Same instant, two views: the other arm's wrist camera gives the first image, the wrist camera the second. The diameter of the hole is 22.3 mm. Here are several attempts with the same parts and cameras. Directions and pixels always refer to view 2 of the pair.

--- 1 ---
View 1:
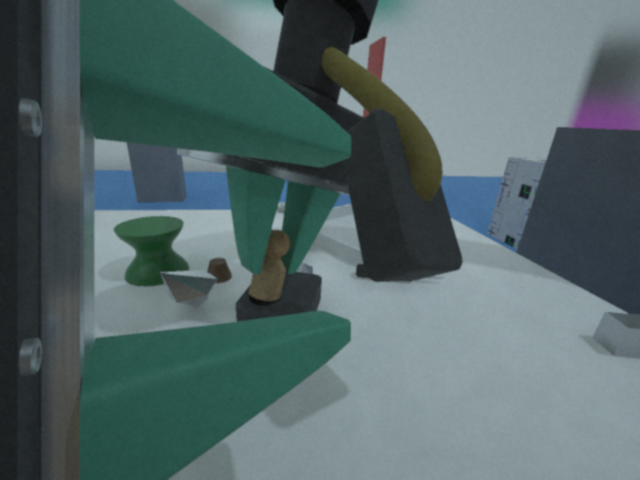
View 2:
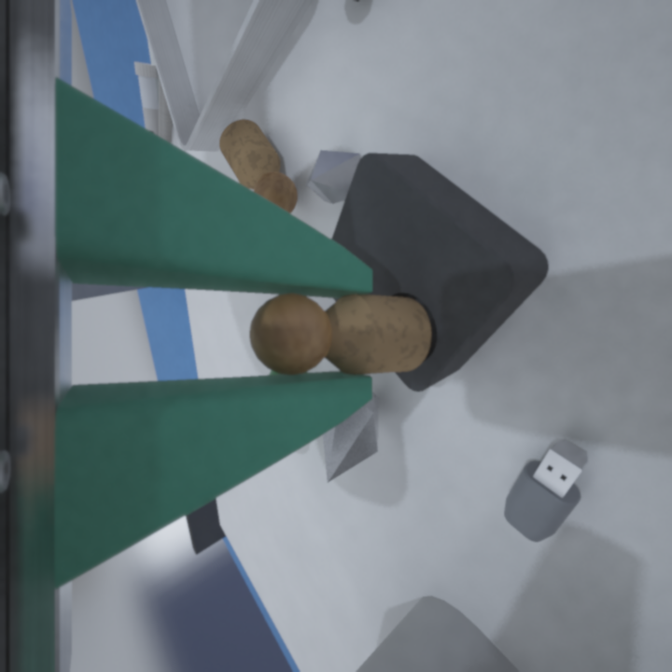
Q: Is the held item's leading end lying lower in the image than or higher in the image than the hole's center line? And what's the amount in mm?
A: 1.4 mm lower
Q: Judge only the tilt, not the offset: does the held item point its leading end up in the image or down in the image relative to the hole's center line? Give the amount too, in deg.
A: 16 deg down
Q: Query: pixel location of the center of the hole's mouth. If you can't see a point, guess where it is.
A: (406, 328)
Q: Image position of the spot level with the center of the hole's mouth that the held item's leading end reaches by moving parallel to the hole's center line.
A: (410, 331)

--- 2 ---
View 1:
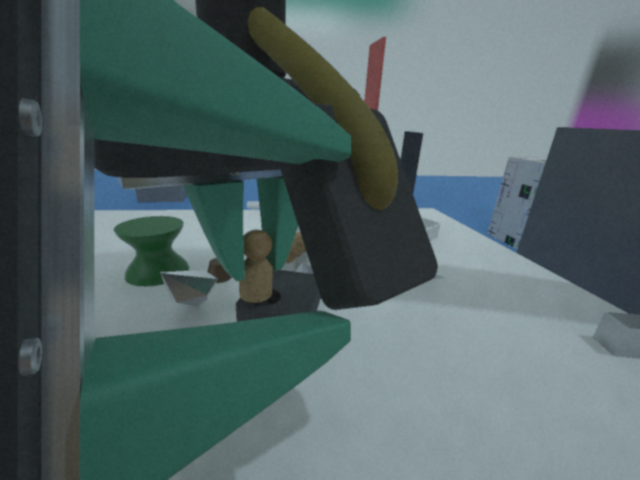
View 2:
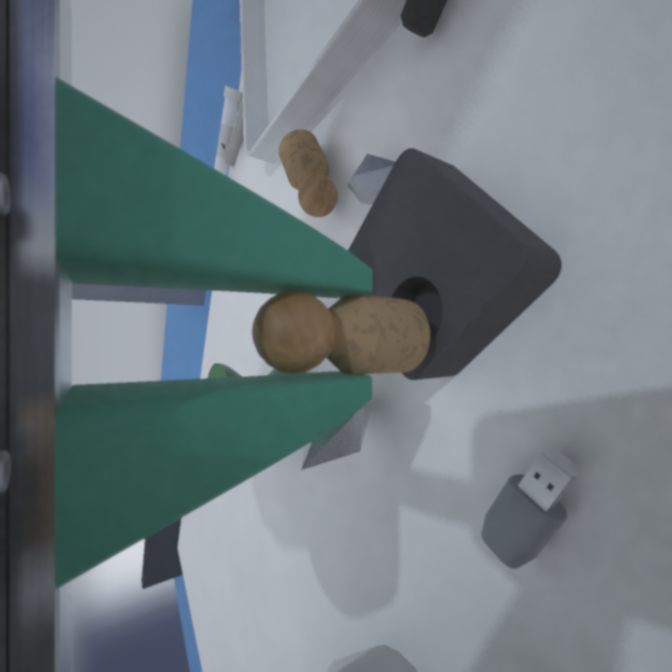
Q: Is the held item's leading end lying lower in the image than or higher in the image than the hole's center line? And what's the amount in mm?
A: 7.1 mm lower
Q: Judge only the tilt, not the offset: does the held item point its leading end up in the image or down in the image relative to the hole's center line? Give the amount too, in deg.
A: 2 deg down
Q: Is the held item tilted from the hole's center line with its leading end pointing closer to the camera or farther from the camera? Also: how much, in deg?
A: 2 deg farther
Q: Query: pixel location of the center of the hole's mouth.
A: (413, 312)
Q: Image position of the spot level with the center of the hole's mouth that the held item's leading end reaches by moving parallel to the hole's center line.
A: (413, 336)
